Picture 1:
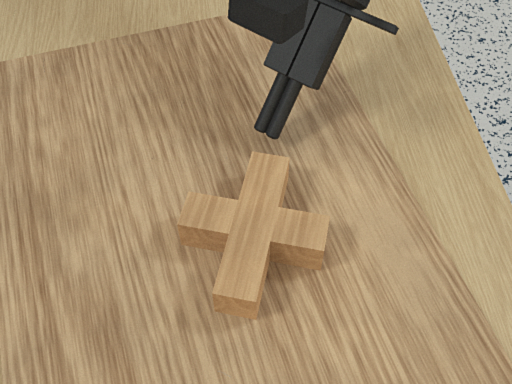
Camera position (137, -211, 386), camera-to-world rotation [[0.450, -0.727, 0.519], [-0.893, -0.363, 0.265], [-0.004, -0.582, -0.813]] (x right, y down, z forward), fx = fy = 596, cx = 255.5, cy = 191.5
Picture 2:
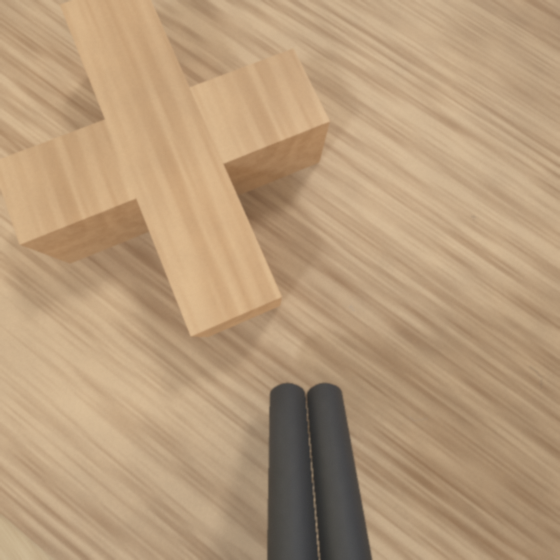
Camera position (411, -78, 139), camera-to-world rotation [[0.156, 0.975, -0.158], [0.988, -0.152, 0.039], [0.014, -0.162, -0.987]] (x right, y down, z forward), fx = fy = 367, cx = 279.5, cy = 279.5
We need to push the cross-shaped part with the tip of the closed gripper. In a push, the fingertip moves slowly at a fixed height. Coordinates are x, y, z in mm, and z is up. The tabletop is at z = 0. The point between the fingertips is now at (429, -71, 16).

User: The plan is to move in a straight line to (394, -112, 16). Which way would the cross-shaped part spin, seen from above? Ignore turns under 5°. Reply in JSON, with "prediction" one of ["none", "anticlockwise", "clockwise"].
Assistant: {"prediction": "clockwise"}

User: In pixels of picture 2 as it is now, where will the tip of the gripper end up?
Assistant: (167, 303)

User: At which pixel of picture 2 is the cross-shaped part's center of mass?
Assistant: (175, 162)

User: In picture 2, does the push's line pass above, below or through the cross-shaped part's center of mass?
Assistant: Below it

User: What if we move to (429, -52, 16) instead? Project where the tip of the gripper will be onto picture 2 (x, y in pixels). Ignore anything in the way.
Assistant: (362, 381)

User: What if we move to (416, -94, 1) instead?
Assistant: (233, 359)

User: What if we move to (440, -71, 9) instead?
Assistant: (309, 419)

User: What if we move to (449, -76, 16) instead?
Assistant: (300, 456)
